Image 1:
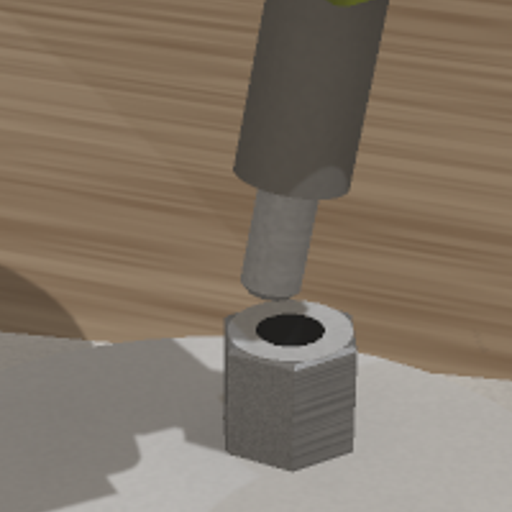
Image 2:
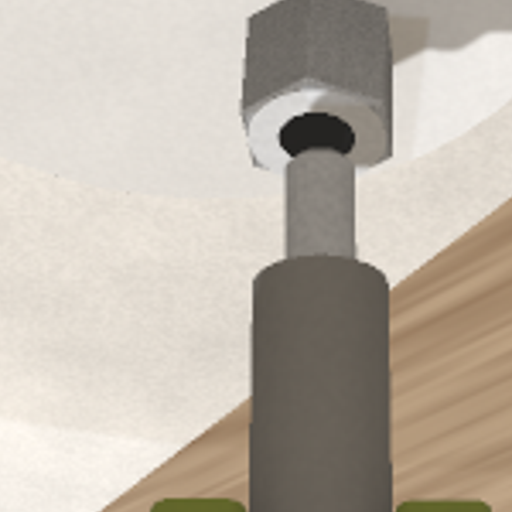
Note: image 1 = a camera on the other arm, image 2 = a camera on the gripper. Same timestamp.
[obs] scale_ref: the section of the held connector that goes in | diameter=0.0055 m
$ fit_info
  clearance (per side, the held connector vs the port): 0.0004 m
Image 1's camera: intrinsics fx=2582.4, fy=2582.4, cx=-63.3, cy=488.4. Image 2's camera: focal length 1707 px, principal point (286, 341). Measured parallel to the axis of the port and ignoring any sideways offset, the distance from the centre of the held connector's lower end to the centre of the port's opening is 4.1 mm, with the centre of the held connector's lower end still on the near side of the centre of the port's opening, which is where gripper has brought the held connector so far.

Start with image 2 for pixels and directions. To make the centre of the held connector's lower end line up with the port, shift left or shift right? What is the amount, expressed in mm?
0 mm
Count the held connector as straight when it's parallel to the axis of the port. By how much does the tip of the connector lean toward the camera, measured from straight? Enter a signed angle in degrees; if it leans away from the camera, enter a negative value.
11°
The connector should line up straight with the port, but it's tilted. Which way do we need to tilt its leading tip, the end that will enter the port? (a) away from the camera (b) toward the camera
a
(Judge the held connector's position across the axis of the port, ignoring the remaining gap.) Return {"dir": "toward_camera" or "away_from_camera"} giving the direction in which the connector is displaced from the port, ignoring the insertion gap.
{"dir": "toward_camera"}
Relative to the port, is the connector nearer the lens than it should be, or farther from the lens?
Nearer
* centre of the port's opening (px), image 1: (290, 330)
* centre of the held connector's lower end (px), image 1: (268, 292)
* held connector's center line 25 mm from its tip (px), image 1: (321, 24)
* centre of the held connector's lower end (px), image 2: (320, 160)
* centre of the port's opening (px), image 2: (316, 138)
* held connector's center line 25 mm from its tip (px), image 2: (320, 458)
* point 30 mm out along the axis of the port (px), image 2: (301, 452)
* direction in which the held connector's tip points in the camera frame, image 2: [0.01, -0.91, 0.40]
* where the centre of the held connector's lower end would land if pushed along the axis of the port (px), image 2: (322, 121)
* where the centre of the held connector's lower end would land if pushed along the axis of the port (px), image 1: (267, 333)
